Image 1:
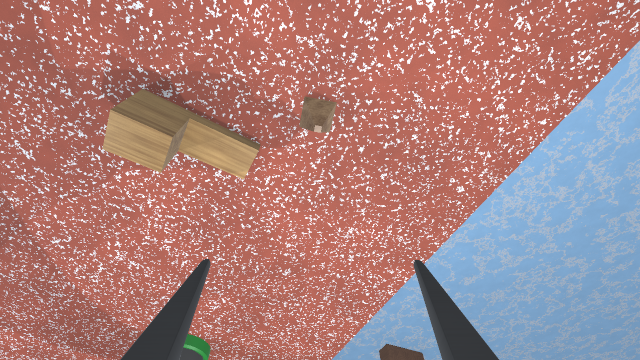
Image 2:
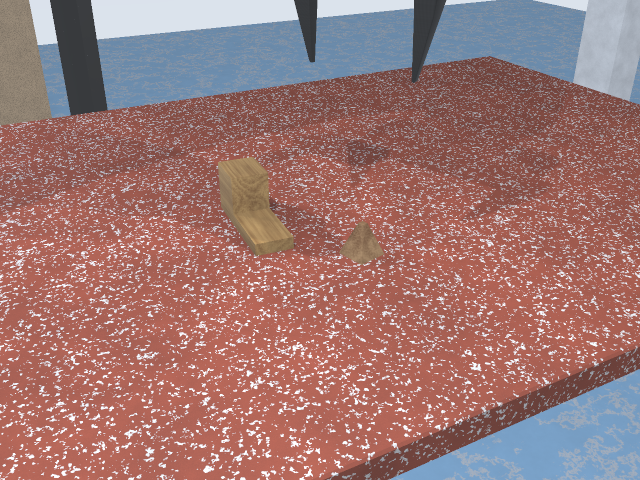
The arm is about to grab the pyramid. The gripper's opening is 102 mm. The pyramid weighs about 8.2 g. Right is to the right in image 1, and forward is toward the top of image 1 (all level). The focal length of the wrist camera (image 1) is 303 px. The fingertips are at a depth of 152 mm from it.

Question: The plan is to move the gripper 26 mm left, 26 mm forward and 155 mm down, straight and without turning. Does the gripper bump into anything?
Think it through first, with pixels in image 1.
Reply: Path of the gripper's tip: (312, 262) to (284, 104)
Height above the table: 179 mm to 24 mm
Nothing is in the way.
Answer: No.

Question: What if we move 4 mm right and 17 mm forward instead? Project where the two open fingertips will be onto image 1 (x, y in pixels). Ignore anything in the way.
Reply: (212, 236) and (429, 237)

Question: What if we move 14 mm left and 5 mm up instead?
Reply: (177, 270) and (388, 271)
